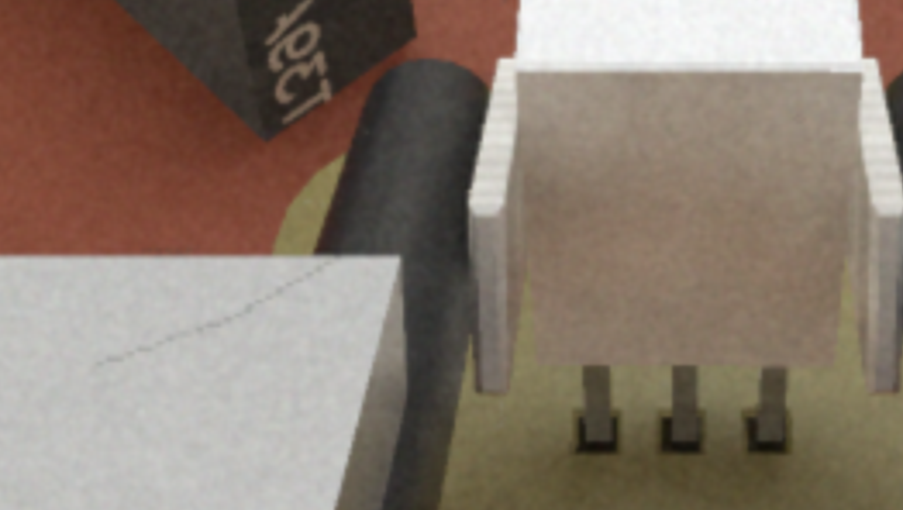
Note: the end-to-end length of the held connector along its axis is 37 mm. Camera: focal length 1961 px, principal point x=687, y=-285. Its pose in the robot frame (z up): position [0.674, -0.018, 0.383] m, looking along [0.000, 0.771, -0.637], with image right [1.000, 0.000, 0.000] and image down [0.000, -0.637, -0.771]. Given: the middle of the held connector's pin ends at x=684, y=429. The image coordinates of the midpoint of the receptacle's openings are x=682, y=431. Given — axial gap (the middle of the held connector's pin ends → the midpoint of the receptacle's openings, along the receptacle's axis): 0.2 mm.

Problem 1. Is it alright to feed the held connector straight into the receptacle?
Yes. It's lined up and straight, so slide it straight in.
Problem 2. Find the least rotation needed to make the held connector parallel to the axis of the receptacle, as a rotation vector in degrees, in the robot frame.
[0, 0, 0]
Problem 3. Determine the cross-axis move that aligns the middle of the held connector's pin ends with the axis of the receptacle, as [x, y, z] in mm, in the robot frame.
[-0.1, 0.0, 0.0]
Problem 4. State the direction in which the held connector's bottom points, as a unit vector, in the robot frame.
[-0.01, 0.00, -1.00]
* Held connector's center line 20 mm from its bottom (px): x=686, y=227
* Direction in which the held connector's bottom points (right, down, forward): [-0.01, 0.77, 0.64]
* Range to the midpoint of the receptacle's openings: 12.5 cm
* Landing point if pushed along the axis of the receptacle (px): x=684, y=431
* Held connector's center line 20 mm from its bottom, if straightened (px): x=684, y=226
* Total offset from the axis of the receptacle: 0.2 mm
